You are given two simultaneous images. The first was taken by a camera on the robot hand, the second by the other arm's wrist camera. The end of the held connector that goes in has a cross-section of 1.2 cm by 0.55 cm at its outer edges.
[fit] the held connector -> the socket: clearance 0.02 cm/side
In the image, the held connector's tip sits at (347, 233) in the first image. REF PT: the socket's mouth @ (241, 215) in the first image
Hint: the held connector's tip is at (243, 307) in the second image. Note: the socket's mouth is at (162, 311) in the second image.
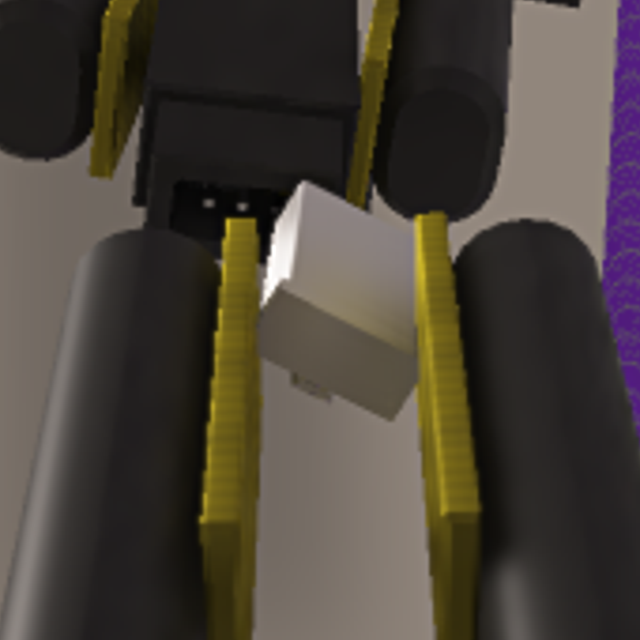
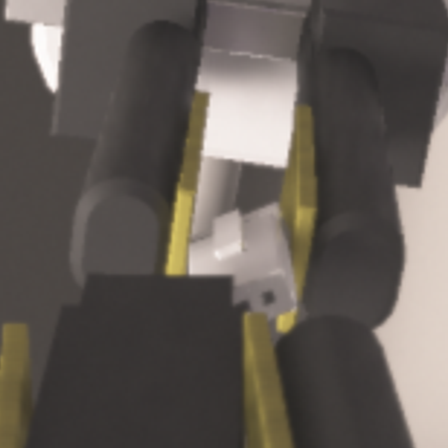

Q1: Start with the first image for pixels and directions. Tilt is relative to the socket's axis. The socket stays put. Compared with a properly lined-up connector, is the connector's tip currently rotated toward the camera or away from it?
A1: The tip is rotated 7° away from the camera.

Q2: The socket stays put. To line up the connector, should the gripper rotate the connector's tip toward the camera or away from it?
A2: Rotate the tip 7° toward the camera.

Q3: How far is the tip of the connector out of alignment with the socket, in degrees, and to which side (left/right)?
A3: 3 degrees, right

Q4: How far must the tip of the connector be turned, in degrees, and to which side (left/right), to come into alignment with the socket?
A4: 3 degrees, left

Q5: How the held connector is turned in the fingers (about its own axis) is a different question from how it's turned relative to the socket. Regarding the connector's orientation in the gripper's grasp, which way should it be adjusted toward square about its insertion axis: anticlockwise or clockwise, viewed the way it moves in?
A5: Anticlockwise

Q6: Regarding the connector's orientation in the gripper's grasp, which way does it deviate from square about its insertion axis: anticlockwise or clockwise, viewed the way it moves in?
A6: Clockwise

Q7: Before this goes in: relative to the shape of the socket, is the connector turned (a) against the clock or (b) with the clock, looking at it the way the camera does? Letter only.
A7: b

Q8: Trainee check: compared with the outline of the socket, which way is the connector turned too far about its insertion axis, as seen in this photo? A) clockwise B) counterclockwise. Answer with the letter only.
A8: A

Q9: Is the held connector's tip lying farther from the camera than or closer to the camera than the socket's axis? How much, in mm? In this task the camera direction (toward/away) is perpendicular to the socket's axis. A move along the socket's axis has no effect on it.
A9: 0.7 mm farther

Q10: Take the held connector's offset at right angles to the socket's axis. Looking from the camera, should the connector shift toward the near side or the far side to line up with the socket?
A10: Near side

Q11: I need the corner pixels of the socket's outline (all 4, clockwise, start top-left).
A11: (174, 178), (315, 194), (306, 250), (167, 235)

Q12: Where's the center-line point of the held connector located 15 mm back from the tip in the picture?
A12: (340, 308)

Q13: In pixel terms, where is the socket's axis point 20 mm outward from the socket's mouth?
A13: (232, 341)

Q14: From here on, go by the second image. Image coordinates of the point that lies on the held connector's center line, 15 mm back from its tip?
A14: (239, 263)

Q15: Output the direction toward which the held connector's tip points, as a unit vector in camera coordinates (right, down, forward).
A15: [0.06, 0.32, -0.95]

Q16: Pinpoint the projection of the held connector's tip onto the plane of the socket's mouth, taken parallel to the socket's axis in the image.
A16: (243, 314)

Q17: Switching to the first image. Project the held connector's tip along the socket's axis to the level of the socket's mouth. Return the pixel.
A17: (347, 223)
